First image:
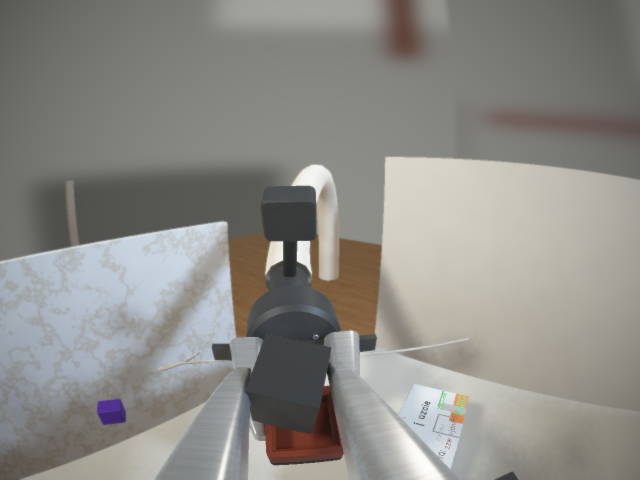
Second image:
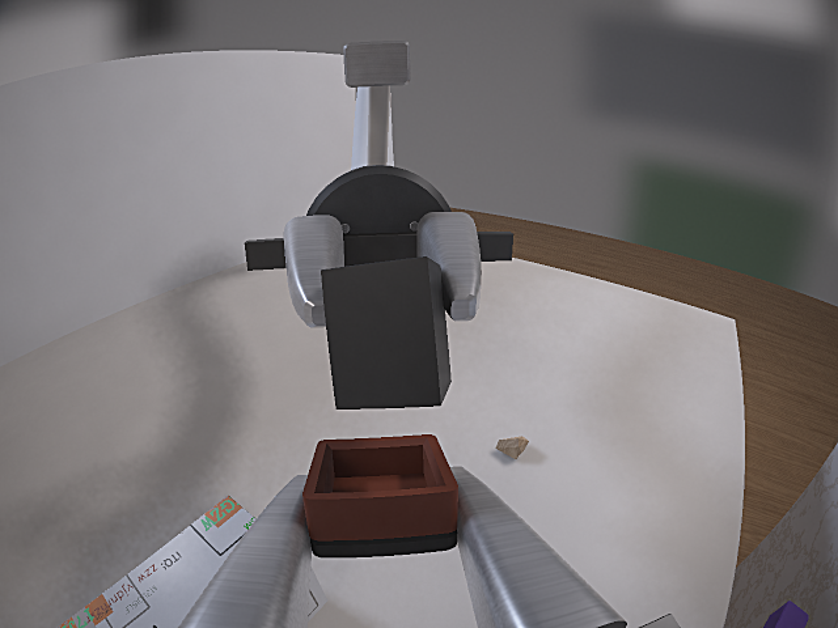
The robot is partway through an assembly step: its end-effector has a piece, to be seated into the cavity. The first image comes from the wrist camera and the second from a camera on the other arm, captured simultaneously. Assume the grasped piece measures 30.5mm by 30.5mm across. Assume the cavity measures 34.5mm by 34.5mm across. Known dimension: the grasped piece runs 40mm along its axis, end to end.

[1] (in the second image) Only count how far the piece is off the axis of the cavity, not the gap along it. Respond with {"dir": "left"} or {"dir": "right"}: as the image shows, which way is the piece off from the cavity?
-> {"dir": "right"}
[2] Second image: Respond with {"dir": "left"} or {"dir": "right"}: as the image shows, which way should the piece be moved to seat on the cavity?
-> {"dir": "left"}
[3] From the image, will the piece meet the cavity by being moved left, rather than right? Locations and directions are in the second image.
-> Yes
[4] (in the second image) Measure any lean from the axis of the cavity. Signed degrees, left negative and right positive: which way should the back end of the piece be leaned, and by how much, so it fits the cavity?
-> +3°
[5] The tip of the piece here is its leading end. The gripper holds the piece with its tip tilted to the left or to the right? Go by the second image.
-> The tip is tilted to the right.
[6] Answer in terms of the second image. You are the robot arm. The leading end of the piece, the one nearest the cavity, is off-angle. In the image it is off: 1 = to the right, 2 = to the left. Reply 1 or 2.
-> 1
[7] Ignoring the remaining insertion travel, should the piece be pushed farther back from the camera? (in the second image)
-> Yes.
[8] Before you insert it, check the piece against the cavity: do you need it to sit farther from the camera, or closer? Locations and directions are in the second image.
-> Farther
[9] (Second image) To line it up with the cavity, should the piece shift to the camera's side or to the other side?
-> the other side
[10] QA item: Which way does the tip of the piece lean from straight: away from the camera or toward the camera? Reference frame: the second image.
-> The tip leans 3° toward the camera.
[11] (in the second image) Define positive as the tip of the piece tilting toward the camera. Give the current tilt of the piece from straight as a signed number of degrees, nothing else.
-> 3
